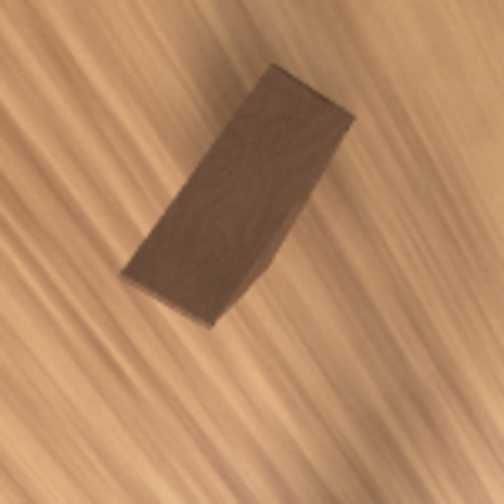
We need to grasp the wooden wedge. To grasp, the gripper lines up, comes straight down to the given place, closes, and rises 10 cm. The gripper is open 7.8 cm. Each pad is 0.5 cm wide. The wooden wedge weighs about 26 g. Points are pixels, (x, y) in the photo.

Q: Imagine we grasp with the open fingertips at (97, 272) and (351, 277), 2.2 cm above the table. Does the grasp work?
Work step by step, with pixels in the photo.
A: Way in: clear.
The fingers overlap it by 2.5 cm from their tips.
They meet a corner or a slope.
That's too steep for friction to hold.
Answer: No.
